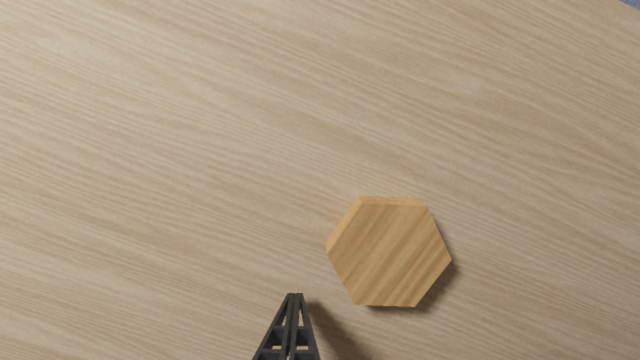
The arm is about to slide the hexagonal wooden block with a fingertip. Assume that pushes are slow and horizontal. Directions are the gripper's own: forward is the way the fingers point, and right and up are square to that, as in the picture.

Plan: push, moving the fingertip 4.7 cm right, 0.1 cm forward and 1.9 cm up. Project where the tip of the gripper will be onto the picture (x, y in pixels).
[379, 268]

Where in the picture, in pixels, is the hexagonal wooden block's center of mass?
[386, 250]

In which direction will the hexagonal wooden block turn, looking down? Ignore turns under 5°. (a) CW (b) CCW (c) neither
b

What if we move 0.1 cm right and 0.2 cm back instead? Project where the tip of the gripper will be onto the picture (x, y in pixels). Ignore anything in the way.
[296, 299]

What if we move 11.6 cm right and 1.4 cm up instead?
[500, 280]

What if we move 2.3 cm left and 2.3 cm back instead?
[245, 326]

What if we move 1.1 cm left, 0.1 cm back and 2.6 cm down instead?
[276, 337]
